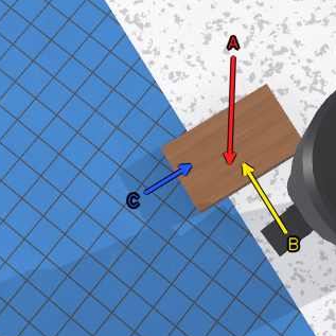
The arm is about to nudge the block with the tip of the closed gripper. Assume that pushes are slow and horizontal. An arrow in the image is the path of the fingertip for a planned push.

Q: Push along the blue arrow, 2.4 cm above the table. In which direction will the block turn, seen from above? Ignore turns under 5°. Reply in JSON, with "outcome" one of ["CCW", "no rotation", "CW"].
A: {"outcome": "no rotation"}
